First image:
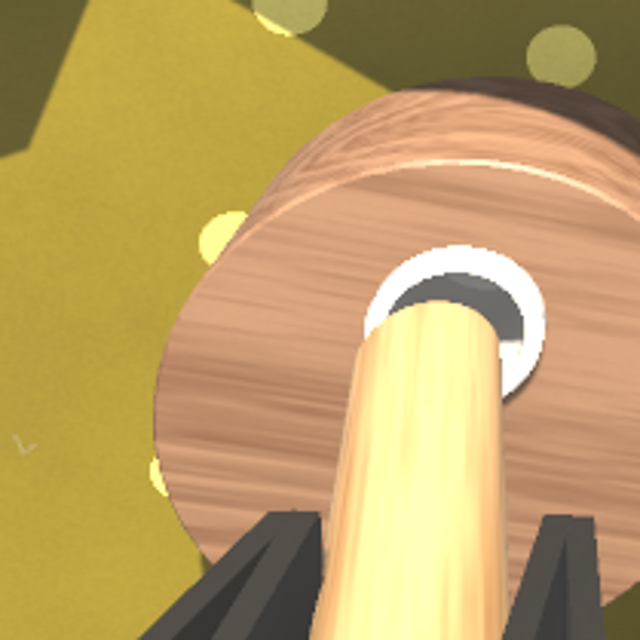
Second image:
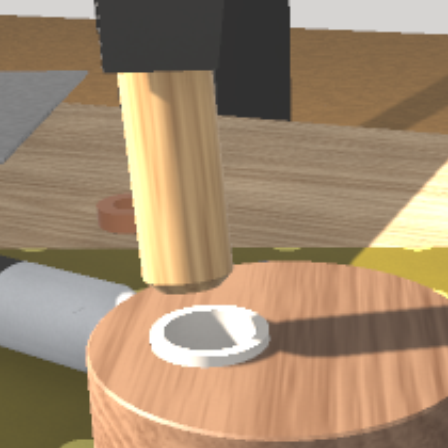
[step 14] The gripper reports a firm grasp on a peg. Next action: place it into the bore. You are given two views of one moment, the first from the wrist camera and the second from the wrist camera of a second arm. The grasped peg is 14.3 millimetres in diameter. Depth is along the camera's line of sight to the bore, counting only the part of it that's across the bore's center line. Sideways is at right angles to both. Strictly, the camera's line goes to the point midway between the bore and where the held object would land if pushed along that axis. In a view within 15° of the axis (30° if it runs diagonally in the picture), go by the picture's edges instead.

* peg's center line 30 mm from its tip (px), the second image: (167, 93)
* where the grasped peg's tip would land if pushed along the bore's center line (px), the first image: (445, 310)
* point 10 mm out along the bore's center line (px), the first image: (435, 391)
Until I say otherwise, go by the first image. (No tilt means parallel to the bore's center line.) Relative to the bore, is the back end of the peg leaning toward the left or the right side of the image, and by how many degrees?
Toward the right side, 9 degrees
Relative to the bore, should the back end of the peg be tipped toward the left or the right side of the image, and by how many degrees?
Toward the left side, 9 degrees
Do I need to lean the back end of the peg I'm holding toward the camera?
No.
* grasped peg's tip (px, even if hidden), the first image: (429, 355)
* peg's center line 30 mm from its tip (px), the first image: (416, 556)
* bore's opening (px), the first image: (454, 333)
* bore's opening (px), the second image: (209, 329)
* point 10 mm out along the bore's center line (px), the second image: (207, 271)
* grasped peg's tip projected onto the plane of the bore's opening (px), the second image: (192, 333)
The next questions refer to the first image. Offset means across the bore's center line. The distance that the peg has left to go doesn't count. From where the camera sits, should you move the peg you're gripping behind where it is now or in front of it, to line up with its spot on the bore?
Behind
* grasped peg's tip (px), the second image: (189, 285)
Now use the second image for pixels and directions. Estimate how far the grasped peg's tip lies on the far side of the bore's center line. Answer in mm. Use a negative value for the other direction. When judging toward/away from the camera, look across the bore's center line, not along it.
-1.2
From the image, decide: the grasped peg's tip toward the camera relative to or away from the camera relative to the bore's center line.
toward
